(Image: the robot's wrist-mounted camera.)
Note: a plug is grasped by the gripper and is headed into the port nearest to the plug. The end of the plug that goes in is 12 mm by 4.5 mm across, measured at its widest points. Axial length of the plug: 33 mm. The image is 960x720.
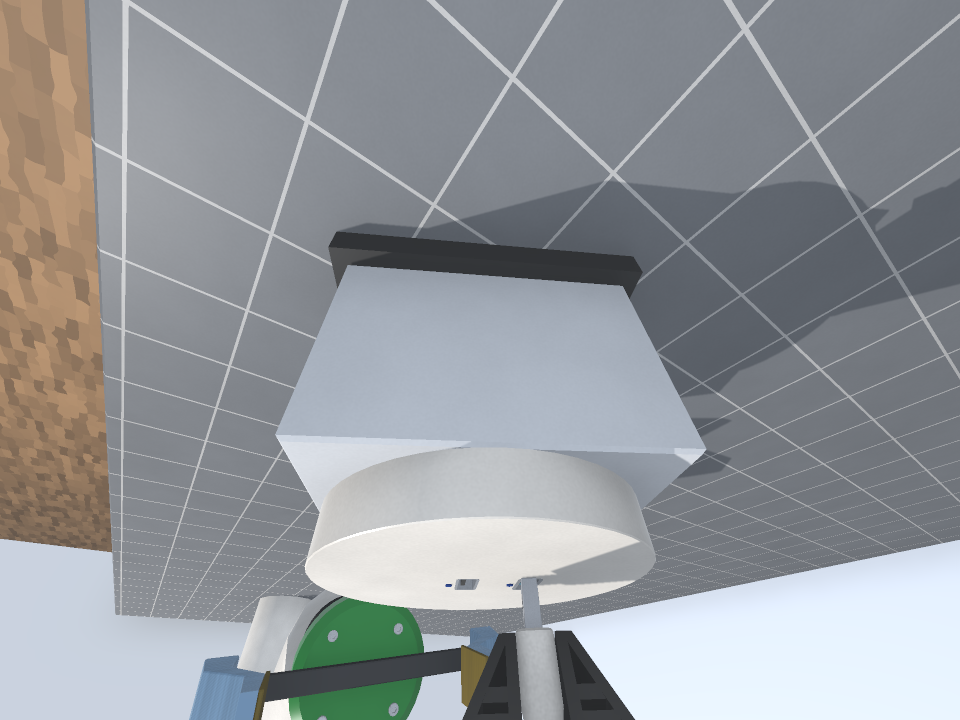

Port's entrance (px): (526, 584)
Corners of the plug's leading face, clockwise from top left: (520, 577), (536, 577), (535, 587), (520, 587)
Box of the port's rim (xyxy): [515, 579, 539, 589]
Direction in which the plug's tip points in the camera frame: [-0.03, -0.72, 0.70]
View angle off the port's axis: 78.8°
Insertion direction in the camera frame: [-0.02, -0.72, 0.69]
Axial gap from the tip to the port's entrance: 0.2 mm
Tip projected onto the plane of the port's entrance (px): (528, 581)
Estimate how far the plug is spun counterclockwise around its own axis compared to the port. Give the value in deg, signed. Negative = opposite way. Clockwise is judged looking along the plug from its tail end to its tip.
10.3
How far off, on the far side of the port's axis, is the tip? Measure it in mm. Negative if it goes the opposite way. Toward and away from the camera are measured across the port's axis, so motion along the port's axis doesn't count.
-3.4
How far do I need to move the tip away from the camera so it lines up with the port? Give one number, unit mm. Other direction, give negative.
3.4
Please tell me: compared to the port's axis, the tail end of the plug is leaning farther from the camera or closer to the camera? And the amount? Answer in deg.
Closer, 0.6°
